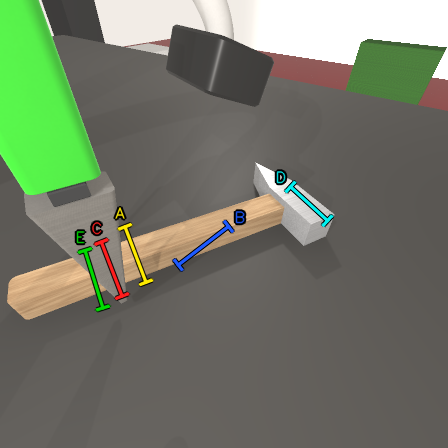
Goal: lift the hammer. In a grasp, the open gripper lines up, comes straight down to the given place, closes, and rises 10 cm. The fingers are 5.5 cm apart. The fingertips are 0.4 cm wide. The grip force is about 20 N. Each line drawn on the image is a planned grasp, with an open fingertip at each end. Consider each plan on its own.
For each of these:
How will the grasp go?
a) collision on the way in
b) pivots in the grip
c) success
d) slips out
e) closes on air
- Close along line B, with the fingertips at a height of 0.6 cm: a
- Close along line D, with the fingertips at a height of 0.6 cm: e
